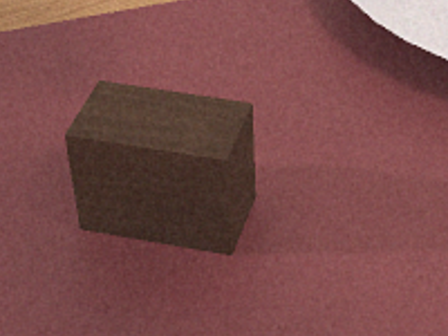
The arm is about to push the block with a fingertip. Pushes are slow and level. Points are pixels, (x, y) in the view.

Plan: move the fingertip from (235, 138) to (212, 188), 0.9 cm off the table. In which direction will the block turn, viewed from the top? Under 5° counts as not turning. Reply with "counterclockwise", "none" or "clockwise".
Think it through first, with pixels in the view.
In the view, it goes mostly down.
The center of mass is at (165, 167). Projected to the push's height, it's at (167, 195).
The push's line passes right of the center of mass.
Pushing down, right of the center of mass, turns it clockwise.
Answer: clockwise
